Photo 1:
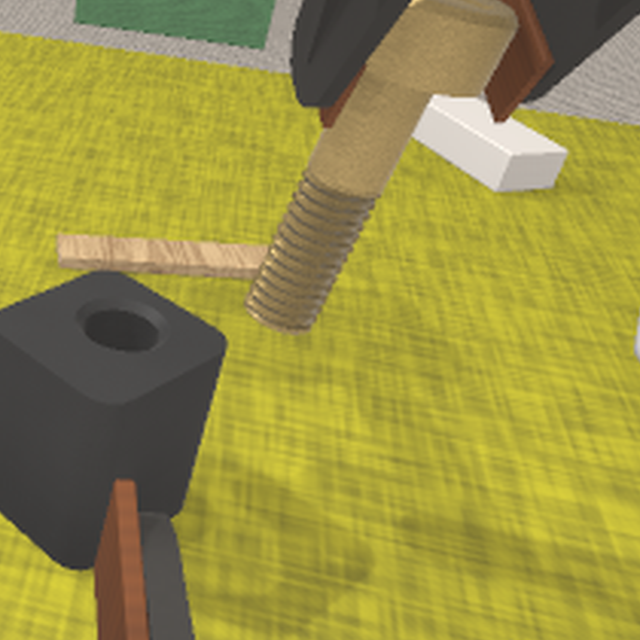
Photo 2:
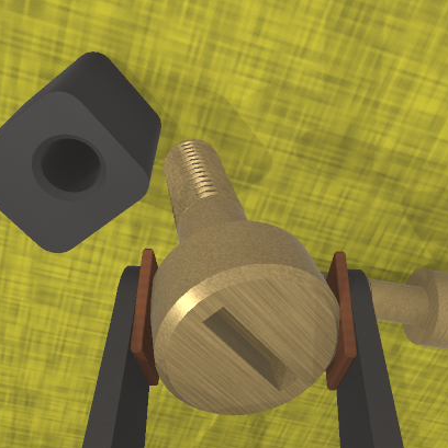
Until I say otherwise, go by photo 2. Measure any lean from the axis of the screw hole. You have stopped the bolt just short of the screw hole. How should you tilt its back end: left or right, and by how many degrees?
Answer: Left, 8°
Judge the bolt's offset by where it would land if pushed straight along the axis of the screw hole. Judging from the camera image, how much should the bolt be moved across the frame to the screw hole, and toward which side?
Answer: 31.8 mm toward the left
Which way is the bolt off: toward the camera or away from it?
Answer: Toward the camera, 13.4 mm.
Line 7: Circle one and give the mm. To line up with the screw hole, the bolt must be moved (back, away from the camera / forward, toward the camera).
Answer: Back, away from the camera, 13.4 mm
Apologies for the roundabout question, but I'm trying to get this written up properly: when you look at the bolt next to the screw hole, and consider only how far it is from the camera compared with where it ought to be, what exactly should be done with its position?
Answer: Move it farther from the camera
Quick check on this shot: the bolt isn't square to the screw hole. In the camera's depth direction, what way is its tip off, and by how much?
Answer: Away from the camera, 3°
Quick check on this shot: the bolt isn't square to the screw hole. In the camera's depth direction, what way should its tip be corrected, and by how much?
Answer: Toward the camera, 3°
